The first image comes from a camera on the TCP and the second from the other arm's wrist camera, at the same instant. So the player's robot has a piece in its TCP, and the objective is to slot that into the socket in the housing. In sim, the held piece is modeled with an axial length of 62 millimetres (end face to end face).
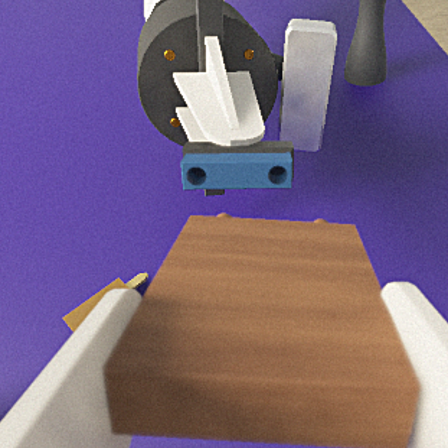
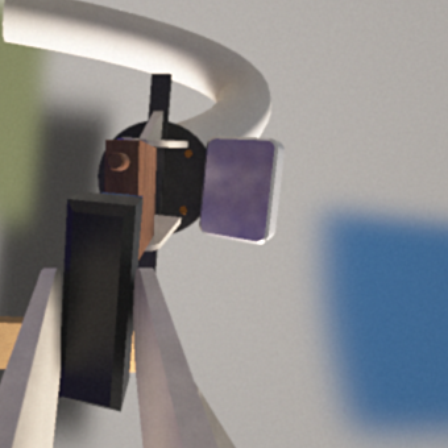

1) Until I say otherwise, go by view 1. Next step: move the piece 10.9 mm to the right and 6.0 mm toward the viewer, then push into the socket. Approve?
Not yet. That move goes the wrong way. Swing the piece's tail end 3° to the right, pivoting on its leading end. Twist it 3° anticlockwise, as seen from its tail end. Move the piece 10.9 mm to the left and 6.0 mm toward the viewer. Then push it straight in.
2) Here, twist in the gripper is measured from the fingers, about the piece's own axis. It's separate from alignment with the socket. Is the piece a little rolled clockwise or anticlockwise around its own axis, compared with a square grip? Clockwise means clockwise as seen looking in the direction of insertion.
Clockwise
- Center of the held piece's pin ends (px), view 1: (272, 224)
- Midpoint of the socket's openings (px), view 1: (237, 175)
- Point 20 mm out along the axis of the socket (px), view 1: (233, 197)
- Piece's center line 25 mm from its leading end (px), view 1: (269, 270)
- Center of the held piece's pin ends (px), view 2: (114, 204)
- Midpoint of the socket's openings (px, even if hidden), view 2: (117, 267)
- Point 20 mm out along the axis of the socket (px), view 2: (131, 245)
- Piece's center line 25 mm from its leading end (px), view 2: (128, 198)
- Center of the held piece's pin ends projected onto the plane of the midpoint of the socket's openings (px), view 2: (93, 221)
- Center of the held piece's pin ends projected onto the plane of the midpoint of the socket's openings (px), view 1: (270, 194)
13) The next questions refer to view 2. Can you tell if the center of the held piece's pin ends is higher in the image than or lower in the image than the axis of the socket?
Higher
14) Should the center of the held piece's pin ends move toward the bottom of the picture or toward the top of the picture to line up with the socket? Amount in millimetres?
11.0 mm down
